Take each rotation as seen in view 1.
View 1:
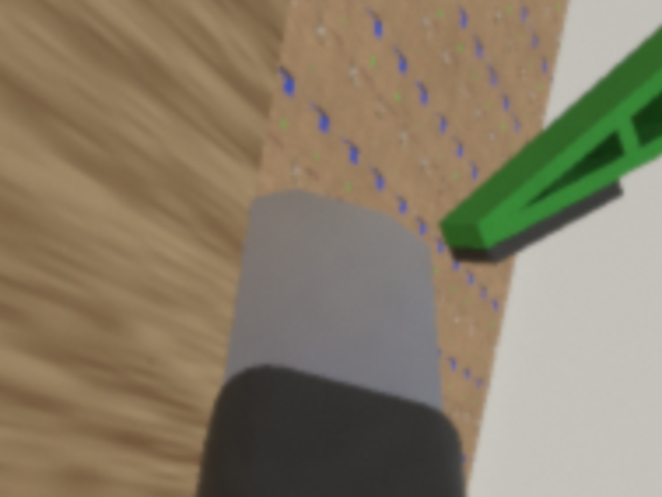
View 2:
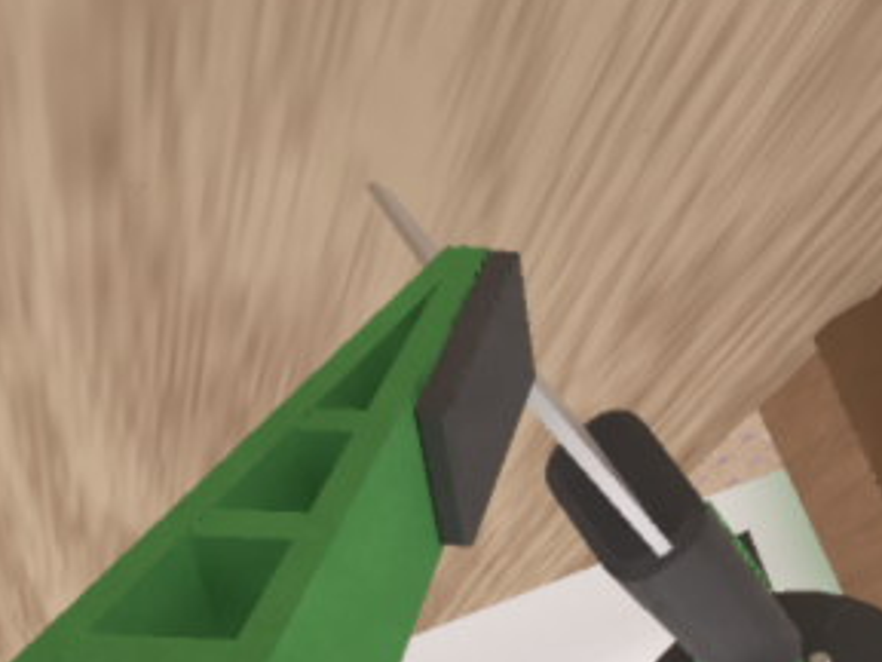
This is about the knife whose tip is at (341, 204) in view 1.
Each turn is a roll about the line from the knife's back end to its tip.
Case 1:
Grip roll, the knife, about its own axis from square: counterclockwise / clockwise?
clockwise

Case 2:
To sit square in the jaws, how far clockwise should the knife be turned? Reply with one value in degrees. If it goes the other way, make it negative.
-14

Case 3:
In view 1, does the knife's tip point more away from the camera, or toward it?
away
